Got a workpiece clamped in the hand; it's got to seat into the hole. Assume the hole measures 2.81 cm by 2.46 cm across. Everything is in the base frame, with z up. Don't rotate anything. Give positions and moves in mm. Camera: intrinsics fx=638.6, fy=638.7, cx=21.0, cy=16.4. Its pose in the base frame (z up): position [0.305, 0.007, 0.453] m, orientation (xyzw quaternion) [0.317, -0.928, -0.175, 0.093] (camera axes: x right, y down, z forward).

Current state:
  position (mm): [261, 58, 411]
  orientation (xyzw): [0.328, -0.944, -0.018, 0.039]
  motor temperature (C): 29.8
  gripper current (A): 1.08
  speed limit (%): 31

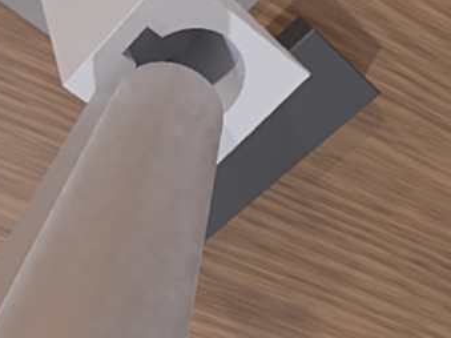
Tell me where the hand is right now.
[261, 58, 411]
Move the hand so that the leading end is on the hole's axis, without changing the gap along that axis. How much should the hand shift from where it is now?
[-3, -7, 0]
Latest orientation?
[0.328, -0.944, -0.018, 0.039]
